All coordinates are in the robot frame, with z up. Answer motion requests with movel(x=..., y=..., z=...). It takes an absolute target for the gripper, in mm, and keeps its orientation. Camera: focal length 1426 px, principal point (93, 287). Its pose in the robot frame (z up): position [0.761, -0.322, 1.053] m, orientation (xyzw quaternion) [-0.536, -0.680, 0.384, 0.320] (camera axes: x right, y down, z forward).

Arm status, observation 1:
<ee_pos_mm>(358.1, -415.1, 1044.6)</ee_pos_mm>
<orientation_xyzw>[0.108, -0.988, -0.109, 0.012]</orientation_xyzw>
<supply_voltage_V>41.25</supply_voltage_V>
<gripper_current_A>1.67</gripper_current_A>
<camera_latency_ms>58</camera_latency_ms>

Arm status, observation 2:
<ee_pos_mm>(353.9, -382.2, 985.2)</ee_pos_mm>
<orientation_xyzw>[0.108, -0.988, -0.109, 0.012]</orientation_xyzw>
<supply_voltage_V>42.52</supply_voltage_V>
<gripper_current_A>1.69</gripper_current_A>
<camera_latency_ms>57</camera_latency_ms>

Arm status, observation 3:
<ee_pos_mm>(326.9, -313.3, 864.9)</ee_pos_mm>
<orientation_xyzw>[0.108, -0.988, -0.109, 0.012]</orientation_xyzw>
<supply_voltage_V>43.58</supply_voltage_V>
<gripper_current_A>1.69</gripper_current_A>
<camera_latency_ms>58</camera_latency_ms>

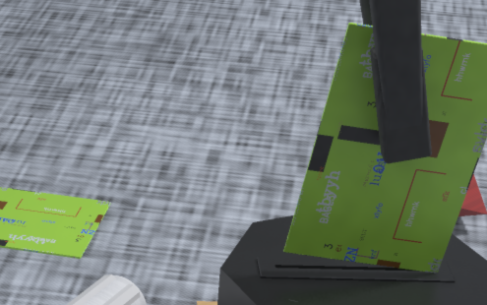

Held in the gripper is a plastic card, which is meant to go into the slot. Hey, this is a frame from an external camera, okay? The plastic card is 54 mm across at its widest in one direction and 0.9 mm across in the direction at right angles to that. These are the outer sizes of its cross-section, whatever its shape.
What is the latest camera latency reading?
58 ms
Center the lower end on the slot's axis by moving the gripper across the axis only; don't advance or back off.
movel(x=324.6, y=-314.9, z=864.9)
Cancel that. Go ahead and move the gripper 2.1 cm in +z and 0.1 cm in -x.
movel(x=325.9, y=-313.3, z=885.9)
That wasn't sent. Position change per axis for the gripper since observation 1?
(-31.2, 101.8, -179.7)
